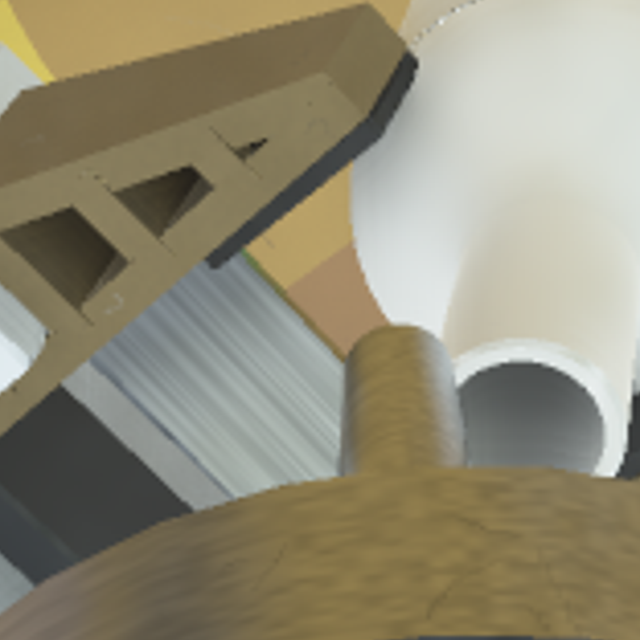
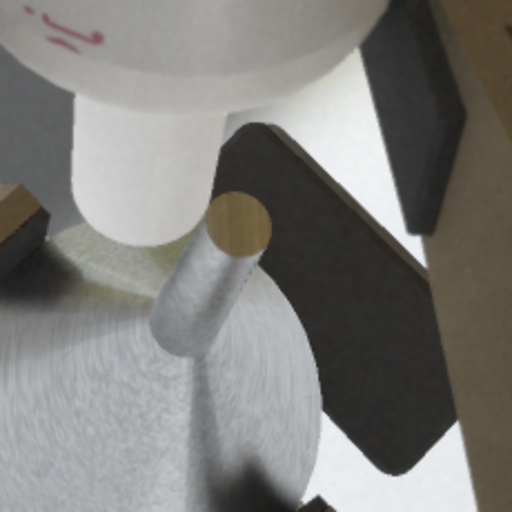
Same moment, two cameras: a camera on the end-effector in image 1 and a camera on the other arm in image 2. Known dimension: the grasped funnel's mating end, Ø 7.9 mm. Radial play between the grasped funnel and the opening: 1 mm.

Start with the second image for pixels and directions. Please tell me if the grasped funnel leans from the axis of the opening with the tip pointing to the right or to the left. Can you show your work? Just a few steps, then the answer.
Tip at (238, 224)
50 mm back along its center line: (155, 371)
If it were straight, that would be at (190, 429)
The difference has a component of 43.7 px to the left
At about 8.12 px/mm, that's 43.7 / 8.12 = 5.4 mm
Its rear end leans asin(5.4 / 50) = 6° that way, so its tip points to the right
So: right
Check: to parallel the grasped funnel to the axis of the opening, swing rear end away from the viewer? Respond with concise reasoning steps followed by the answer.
Tip at (238, 224)
50 mm back along its center line: (155, 371)
If it were straight, that would be at (190, 429)
The difference has a component of 47.1 px away from the viewer
At about 8.07 px/mm, that's 47.1 / 8.07 = 5.8 mm
Its rear end leans asin(5.8 / 50) = 7° that way, so its tip points toward the viewer
So: no
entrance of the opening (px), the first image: (521, 435)
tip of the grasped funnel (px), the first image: (398, 374)
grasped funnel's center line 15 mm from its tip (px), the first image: (406, 495)
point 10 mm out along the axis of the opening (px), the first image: (507, 517)
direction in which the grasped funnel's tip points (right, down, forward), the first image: [0.03, -0.55, 0.83]
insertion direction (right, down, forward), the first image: [0.18, -0.57, 0.80]
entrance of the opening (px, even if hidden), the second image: (141, 184)
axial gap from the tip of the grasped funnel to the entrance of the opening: 5.8 mm
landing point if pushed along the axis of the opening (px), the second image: (246, 192)
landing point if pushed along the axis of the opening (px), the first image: (410, 331)
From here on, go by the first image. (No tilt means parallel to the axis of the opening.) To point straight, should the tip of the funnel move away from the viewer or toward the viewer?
toward
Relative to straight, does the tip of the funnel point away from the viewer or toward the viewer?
away
